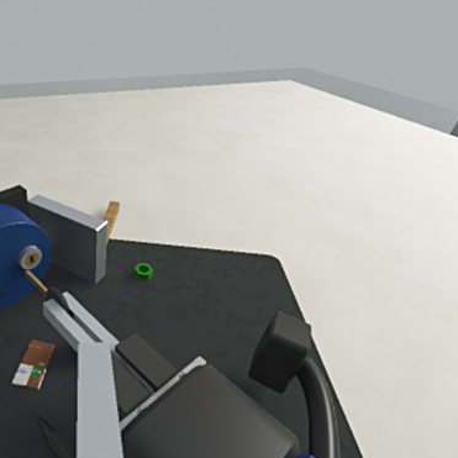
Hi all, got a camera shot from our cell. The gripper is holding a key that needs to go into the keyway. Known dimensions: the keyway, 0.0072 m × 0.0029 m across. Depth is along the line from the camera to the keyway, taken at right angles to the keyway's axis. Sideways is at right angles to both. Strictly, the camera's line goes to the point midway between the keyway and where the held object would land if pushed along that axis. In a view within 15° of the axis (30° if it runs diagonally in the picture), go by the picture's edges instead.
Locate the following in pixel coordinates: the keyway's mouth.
[31, 259]
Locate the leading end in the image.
[25, 272]
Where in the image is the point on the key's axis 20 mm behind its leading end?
[39, 286]
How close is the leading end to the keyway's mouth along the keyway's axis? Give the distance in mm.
0.1 mm
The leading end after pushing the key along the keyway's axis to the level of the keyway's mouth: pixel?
[25, 272]
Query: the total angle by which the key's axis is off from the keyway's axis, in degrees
0 deg
